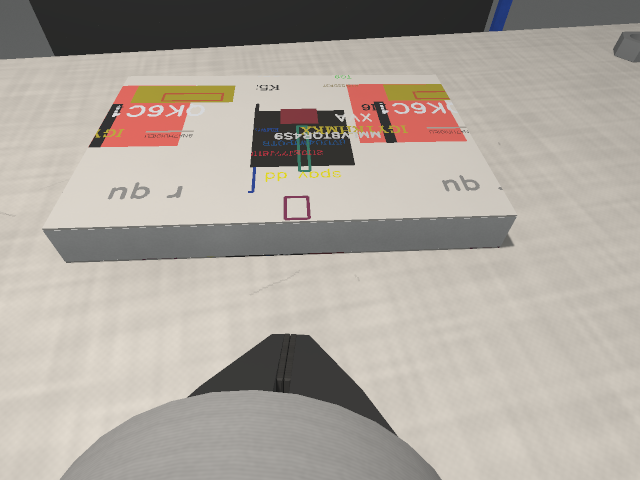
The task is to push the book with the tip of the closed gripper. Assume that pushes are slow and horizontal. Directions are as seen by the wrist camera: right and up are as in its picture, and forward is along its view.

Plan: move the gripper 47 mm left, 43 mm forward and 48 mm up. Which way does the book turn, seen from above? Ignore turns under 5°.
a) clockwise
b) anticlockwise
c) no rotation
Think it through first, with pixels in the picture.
The push goes from (290, 348) to (192, 212).
In the picture, it goes mostly up.
The center of mass is at (287, 150). Projected to the push's height, it's at (288, 157).
The push's line passes left of the center of mass.
Pushing up, left of the center of mass, turns it clockwise.
Answer: a
